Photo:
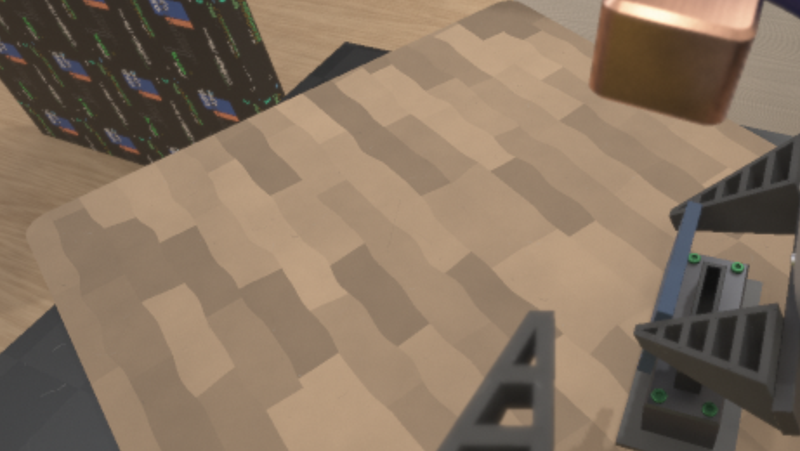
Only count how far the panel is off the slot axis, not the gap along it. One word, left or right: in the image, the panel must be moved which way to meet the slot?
right
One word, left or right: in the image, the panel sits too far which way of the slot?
left
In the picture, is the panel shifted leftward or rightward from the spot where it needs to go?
It's shifted leftward.
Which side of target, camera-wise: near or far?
Near.
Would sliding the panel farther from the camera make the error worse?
No
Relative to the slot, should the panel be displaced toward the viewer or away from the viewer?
Away from the viewer
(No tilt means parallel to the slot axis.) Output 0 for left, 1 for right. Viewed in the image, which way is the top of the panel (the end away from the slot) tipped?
1
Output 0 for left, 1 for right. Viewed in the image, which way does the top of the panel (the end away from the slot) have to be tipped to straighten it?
0
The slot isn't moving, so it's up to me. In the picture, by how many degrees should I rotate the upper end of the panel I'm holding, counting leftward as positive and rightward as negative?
7°
